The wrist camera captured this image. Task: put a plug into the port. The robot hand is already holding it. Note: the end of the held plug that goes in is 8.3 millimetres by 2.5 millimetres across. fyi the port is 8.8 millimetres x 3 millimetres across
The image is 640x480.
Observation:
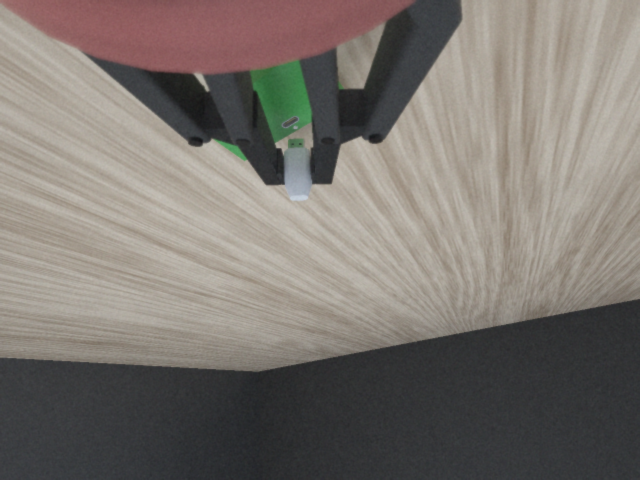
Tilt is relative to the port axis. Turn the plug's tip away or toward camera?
away

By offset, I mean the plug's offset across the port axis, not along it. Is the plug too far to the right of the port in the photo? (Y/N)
Y

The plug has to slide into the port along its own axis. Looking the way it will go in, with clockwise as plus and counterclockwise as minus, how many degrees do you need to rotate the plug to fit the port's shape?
-33°

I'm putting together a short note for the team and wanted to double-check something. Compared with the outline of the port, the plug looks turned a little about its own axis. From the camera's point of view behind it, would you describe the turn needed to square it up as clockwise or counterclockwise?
Counterclockwise

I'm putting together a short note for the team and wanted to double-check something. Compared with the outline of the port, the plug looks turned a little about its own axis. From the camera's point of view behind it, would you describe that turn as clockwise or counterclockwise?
Clockwise

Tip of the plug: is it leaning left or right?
Right.

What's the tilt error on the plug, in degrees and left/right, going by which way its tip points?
3° right

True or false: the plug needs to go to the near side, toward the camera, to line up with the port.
True
